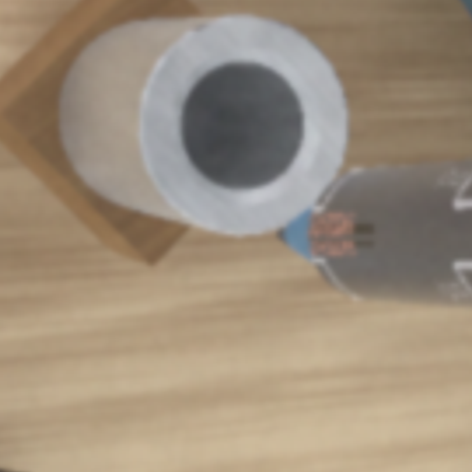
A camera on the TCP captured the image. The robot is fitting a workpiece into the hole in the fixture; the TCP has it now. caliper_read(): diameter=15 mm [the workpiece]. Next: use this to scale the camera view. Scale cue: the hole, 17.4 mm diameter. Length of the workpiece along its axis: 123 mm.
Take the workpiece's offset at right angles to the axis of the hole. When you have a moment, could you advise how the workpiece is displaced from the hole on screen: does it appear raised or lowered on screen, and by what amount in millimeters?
Lowered, 12.9 mm
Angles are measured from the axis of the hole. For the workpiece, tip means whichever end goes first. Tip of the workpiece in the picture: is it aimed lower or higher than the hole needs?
lower
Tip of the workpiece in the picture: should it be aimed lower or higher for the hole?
higher
